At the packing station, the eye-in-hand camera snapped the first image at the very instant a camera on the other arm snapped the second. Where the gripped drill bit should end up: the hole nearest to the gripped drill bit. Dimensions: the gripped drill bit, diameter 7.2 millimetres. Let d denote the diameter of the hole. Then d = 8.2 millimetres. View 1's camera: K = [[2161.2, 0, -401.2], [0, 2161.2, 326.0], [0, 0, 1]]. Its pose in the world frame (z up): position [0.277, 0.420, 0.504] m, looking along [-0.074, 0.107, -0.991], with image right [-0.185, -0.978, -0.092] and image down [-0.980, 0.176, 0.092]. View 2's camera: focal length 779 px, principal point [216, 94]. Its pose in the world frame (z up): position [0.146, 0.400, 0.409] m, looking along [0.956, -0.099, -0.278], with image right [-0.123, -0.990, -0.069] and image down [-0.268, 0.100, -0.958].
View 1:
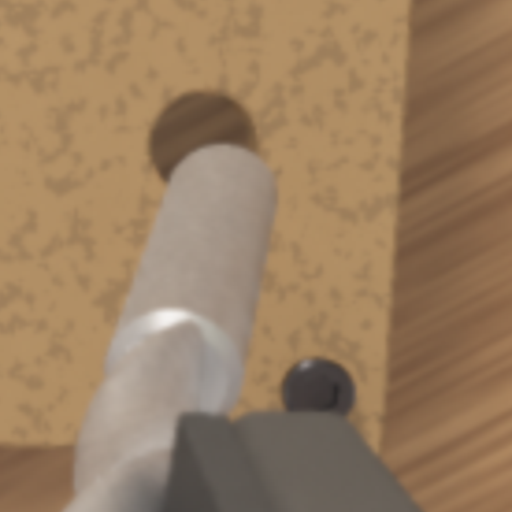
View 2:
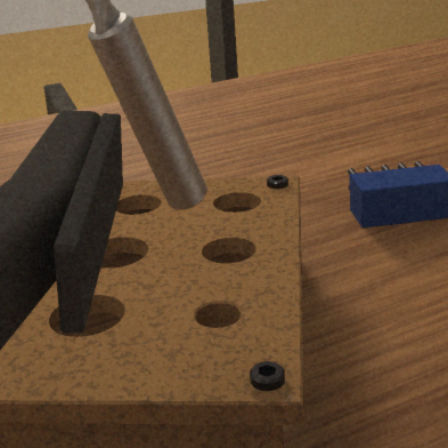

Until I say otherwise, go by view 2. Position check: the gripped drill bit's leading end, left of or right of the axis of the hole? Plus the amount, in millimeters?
Left, 3 mm
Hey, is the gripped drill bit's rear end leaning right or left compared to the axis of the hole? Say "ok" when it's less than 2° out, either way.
Left
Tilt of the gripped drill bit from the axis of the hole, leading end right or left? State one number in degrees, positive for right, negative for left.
16
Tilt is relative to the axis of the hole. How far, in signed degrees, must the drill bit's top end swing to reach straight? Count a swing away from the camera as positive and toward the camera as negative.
+13°
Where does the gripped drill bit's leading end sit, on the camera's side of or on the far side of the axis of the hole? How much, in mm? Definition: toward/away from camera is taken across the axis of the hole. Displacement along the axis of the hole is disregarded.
Camera's side, 3 mm
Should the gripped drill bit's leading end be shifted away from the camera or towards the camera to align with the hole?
Away
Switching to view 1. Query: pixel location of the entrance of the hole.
[204, 145]
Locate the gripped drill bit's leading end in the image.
[223, 193]
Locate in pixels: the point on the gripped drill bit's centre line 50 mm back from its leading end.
[138, 497]
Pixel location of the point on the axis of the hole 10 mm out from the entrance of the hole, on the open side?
[230, 146]
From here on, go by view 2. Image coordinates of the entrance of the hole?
[218, 313]
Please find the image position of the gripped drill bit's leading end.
[188, 198]
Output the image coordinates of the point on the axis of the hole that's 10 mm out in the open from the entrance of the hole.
[214, 264]
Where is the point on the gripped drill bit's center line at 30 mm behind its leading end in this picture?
[120, 48]
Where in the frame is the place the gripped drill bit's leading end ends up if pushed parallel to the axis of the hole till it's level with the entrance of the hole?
[199, 323]
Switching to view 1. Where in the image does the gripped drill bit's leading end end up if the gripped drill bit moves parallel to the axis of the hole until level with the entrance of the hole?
[163, 184]
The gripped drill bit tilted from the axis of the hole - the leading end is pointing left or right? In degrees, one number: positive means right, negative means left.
14
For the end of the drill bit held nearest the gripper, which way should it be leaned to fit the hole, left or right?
right
